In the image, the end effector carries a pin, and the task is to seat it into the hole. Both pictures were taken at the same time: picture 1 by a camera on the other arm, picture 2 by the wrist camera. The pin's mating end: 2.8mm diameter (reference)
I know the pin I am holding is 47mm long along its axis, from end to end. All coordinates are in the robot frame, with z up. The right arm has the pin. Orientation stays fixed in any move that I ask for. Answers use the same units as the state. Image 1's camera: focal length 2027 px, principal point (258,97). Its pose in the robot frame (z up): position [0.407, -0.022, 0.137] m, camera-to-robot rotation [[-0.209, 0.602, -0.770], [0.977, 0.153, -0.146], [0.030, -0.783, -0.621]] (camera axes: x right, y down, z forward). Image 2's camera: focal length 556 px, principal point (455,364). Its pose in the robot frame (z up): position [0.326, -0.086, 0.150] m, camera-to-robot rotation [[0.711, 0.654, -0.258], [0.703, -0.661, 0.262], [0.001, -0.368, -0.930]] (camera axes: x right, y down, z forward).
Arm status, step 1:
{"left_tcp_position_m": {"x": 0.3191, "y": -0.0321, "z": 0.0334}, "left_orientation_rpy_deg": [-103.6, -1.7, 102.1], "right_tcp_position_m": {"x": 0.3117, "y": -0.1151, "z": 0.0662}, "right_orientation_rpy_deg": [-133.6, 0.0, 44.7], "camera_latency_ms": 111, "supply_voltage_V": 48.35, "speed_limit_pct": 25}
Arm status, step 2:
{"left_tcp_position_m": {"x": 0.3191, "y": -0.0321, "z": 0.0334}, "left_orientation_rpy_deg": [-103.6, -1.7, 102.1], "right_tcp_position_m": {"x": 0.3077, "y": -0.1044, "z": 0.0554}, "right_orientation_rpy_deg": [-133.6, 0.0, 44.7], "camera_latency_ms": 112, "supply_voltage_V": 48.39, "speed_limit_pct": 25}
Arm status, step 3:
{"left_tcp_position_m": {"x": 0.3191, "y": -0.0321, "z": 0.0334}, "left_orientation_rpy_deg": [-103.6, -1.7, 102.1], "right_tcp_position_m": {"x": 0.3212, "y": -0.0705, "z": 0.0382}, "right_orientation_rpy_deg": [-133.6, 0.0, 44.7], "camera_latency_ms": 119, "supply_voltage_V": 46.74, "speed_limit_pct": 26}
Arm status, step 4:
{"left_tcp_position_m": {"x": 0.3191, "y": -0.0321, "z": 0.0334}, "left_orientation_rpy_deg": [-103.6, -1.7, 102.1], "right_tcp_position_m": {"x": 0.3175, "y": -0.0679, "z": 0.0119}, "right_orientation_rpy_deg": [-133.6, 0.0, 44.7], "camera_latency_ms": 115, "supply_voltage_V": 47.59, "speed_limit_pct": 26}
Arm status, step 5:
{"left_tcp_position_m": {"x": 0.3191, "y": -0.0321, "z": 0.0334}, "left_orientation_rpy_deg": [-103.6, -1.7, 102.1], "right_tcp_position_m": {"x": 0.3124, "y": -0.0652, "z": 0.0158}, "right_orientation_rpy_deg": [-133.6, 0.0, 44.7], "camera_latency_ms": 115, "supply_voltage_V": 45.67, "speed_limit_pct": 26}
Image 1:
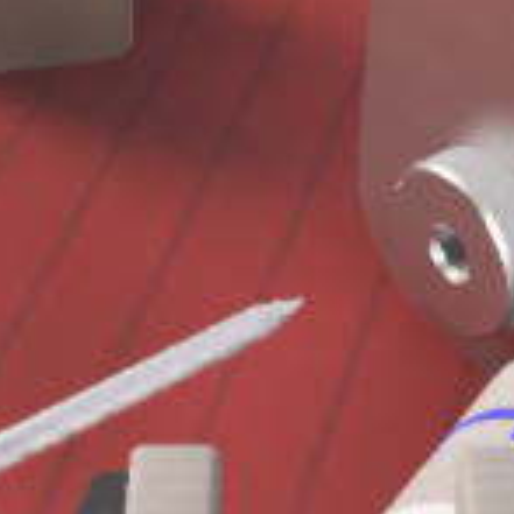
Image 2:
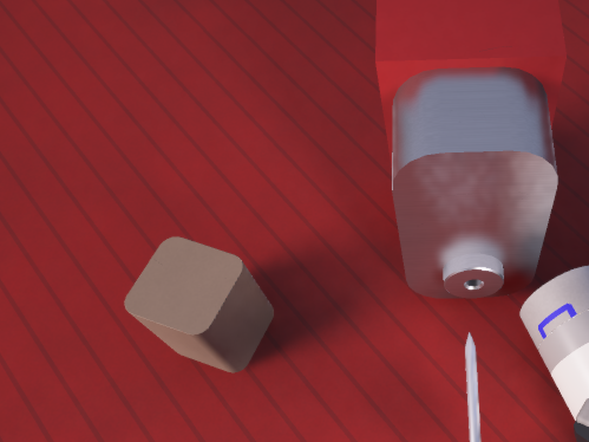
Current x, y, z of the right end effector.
{"x": 0.3124, "y": -0.0652, "z": 0.0158}
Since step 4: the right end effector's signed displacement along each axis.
{"x": -0.0051, "y": 0.0027, "z": 0.0039}
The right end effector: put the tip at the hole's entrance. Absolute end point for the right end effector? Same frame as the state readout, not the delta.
{"x": 0.3032, "y": -0.0540, "z": 0.0155}
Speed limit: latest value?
26%
